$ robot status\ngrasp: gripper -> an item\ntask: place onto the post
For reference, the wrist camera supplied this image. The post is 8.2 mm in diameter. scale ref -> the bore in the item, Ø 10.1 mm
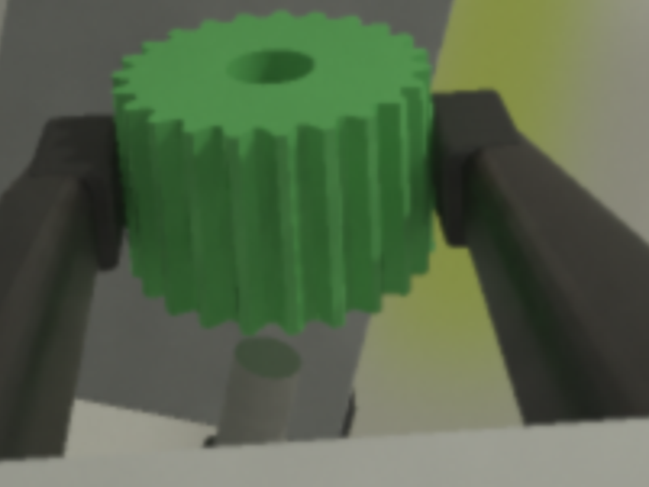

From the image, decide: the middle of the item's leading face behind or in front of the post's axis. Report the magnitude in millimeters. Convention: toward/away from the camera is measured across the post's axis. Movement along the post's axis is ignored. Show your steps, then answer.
Leading end at [282, 245], post at [267, 356]
Gap along the axis ≈ 13.6 mm
Pushed straight on, it lands at [260, 344]
Its miss has a component of 10.1 px away from the viewer
Scale that way ≈ 4.86 px/mm
Offset = 10.1 / 4.86 = 2.1 mm
Final answer: 2.1 mm behind
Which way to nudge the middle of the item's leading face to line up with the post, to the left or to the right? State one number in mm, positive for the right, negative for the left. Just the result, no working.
1.2
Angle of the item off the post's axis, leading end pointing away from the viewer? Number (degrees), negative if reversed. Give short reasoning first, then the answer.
If it were straight, the item would be seen about 61° from end-on
It's seen about 59° from end-on
Its tail end leans 61 - 59 = 2° toward the viewer, so its leading end points away from the viewer
Final answer: 2
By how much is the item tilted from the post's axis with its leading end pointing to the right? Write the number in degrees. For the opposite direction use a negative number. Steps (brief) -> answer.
Leading end at [282, 245]
20 mm back along its center line: [272, 88]
If it were straight, that would be at [316, 90]
The difference has a component of 43.4 px to the left
At about 8.89 px/mm, that's 43.4 / 8.89 = 4.9 mm
Its tail end leans asin(4.9 / 20) = 14° that way, so its leading end points to the right
Final answer: 14
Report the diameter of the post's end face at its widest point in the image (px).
69
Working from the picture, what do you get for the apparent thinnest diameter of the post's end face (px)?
40
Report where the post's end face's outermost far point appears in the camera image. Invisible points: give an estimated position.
[272, 337]
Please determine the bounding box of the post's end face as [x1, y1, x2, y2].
[234, 336, 301, 378]
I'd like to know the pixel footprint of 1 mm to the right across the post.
8.5
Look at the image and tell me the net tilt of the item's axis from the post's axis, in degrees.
14
